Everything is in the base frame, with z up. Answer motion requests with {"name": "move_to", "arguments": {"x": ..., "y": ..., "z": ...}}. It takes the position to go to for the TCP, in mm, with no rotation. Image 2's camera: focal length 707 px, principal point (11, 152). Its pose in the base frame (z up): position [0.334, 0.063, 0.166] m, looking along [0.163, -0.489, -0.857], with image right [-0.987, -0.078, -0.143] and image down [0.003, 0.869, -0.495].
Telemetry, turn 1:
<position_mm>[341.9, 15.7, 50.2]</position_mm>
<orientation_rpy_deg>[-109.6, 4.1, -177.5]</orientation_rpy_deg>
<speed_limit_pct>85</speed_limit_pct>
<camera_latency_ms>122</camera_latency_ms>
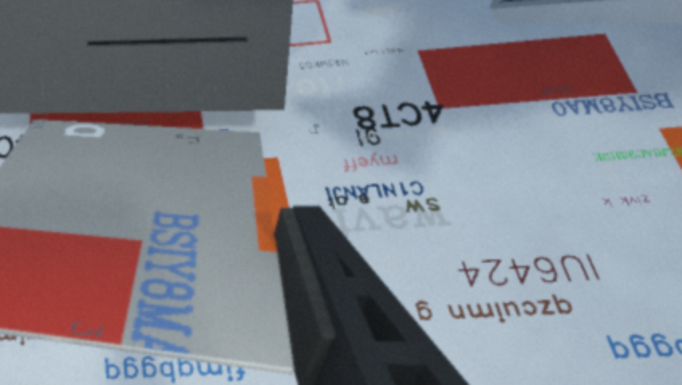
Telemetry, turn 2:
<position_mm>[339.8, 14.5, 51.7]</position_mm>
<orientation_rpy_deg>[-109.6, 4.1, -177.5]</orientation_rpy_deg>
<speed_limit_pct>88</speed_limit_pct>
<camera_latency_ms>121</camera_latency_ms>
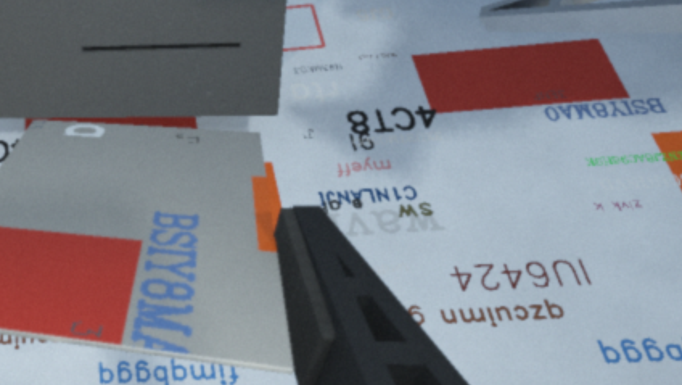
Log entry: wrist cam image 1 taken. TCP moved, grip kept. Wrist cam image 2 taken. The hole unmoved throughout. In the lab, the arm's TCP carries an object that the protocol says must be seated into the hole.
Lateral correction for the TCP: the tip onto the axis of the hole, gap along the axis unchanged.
{"name": "move_to", "arguments": {"x": 332.1, "y": 14.5, "z": 51.7}}

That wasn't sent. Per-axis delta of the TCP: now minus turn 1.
[-2.1, -1.2, 1.5]

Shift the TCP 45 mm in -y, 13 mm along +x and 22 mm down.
{"name": "move_to", "arguments": {"x": 352.8, "y": -30.5, "z": 29.7}}
